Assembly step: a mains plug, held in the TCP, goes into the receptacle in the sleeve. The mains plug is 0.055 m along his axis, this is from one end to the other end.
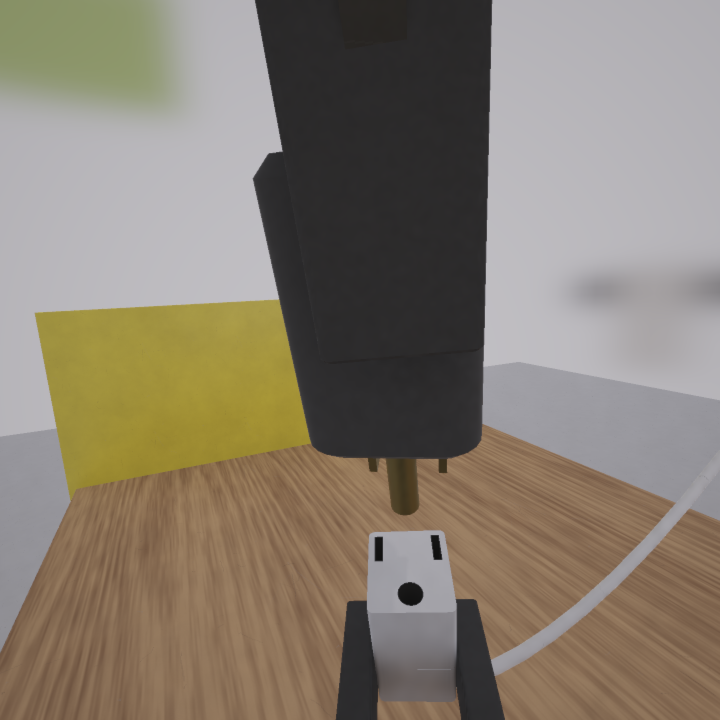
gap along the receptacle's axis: 25.3 mm
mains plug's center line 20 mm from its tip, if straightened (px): (401, 384)
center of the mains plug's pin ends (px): (407, 481)

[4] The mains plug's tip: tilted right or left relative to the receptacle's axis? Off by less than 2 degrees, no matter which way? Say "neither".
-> neither
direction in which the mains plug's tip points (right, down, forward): [0.12, 0.87, 0.47]
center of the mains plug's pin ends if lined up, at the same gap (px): (402, 474)
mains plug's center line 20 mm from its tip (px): (398, 386)
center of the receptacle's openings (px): (408, 567)

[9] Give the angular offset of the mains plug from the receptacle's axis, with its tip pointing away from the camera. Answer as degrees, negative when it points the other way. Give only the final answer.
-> +2

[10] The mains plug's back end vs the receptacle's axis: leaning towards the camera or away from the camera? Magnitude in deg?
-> towards, 2 degrees

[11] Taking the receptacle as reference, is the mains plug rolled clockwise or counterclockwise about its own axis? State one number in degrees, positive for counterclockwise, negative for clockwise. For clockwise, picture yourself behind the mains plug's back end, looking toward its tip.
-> -7

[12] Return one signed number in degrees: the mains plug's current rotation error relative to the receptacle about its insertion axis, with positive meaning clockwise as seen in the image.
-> 7
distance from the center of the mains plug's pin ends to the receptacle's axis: 2.2 mm
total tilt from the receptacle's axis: 2 degrees
